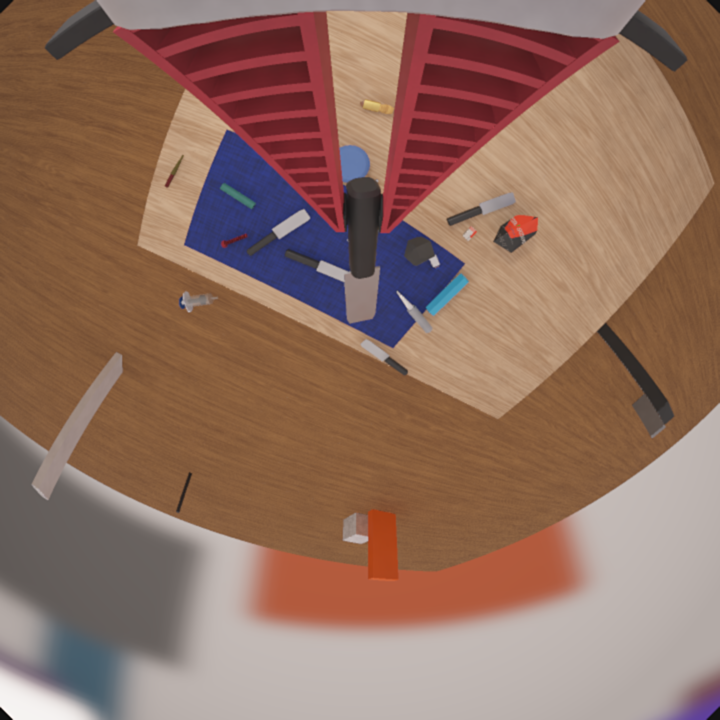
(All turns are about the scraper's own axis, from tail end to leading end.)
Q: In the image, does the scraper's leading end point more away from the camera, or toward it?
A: Away
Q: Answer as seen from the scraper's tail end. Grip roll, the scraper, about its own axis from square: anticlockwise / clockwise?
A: Anticlockwise
